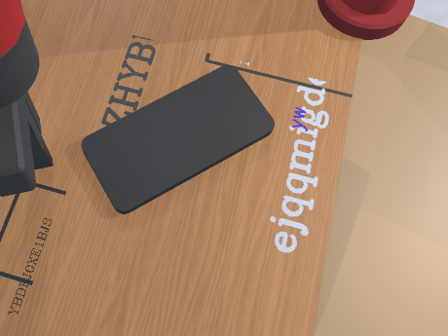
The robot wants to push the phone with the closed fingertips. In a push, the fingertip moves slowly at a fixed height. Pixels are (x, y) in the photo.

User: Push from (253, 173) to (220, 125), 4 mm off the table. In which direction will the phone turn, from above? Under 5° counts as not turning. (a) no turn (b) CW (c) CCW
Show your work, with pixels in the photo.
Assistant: In the photo, it goes mostly up.
The center of mass is at (178, 135).
The push's line passes right of the center of mass.
Pushing up, right of the center of mass, turns it counterclockwise.
Answer: c
